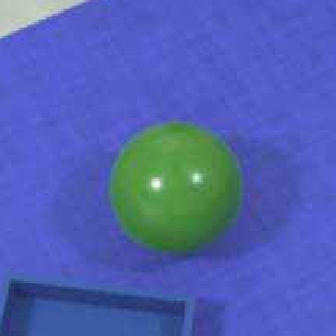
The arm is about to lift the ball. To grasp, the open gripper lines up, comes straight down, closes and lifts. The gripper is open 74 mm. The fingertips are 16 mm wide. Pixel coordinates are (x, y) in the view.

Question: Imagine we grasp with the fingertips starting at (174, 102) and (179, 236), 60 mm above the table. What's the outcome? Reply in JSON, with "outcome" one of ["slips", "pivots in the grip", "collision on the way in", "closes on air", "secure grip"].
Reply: {"outcome": "slips"}
